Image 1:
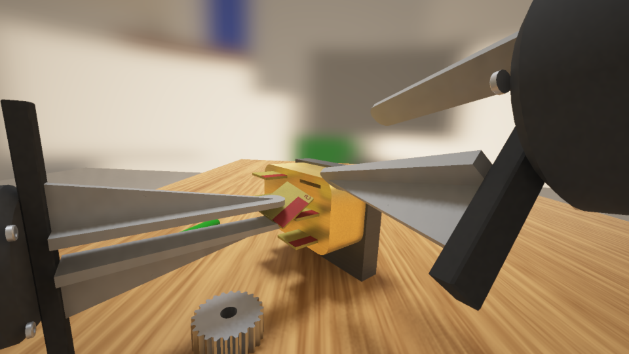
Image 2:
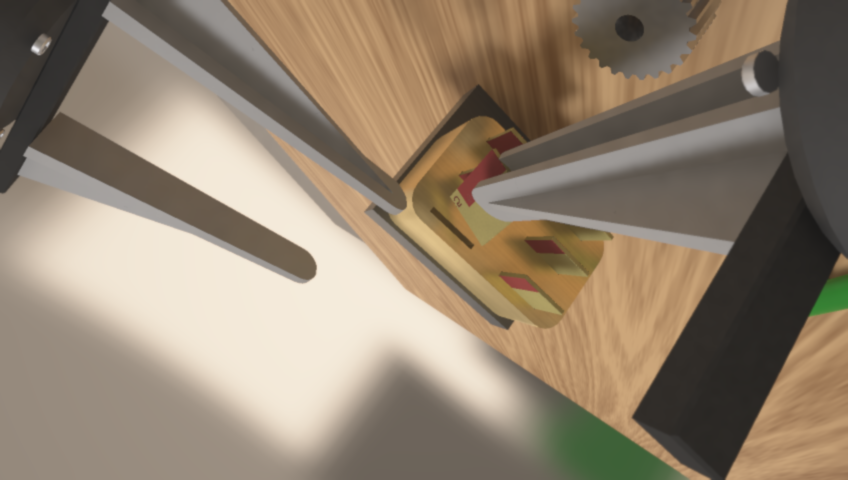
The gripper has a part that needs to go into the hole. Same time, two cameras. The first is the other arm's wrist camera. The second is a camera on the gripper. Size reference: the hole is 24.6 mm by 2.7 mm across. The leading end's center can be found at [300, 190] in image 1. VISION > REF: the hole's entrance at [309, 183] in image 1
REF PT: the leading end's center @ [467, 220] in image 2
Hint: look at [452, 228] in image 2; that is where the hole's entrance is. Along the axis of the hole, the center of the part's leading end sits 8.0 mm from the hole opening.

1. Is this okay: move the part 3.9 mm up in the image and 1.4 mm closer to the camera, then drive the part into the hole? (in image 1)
Not yet. Tilt the part's back end 26 degrees up in the image and 5 degrees farther from the camera, pivoting on its leading end. Turn it 27 degrees counterclockwise, as seen from its back end. Then make that move, and push it straight in.

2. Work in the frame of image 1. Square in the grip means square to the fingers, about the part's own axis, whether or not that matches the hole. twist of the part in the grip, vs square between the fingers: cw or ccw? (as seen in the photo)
cw

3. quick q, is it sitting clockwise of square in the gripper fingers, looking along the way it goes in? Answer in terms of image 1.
yes

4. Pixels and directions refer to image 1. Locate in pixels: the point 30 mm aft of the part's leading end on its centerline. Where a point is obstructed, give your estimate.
[270, 216]

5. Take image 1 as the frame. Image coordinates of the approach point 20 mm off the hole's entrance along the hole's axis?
[286, 186]

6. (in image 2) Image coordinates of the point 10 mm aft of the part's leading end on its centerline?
[480, 208]

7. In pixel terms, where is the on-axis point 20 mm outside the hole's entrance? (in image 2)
[474, 226]

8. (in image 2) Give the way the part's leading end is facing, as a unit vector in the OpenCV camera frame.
[-0.42, 0.44, 0.80]

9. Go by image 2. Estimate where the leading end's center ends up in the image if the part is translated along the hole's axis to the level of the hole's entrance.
[458, 221]

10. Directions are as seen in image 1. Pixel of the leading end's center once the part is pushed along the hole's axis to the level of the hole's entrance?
[309, 189]

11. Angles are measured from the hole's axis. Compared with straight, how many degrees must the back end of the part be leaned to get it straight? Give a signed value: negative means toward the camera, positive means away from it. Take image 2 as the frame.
-10°

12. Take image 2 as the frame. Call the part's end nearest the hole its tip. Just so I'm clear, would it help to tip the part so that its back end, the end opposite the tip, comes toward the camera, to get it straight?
Yes
